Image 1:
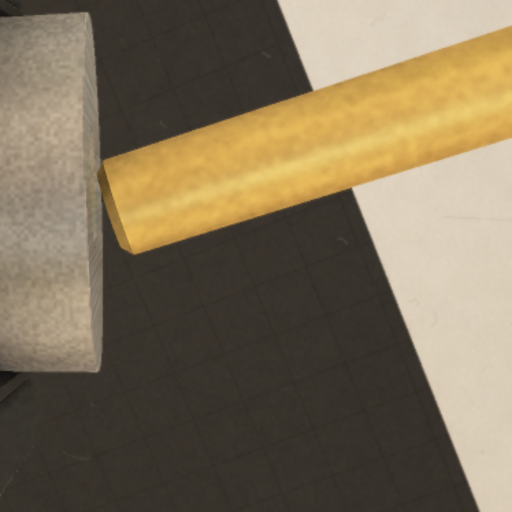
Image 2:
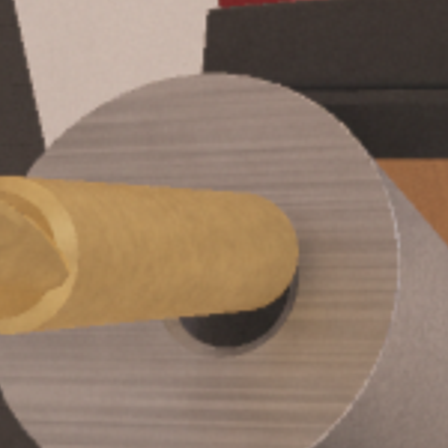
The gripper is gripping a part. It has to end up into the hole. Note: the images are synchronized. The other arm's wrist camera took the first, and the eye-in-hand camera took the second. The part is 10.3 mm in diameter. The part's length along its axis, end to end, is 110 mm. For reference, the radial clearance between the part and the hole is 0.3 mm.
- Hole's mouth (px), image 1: (93, 186)
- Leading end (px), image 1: (109, 210)
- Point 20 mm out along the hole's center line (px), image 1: (288, 180)
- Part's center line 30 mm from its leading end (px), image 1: (401, 116)
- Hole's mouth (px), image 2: (225, 285)
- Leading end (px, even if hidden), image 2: (244, 251)
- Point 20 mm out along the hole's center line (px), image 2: (140, 218)
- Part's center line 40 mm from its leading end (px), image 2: (58, 254)
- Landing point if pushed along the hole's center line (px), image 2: (250, 256)
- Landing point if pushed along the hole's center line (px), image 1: (93, 210)

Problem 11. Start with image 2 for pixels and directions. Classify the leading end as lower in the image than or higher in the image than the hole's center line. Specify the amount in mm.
Higher, 2.3 mm

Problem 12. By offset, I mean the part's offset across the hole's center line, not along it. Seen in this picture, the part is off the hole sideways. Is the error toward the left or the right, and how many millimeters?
Toward the right, 2.4 mm

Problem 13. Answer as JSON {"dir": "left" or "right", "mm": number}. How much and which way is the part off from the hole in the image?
{"dir": "right", "mm": 2.4}

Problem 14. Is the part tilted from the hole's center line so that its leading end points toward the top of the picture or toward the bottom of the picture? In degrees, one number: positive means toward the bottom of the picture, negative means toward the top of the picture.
-17

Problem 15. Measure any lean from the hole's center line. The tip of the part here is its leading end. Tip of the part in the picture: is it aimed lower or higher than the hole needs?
higher

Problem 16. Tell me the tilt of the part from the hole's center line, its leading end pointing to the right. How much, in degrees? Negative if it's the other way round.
+1

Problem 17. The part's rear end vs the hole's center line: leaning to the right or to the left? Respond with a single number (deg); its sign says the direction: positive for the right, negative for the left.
-1
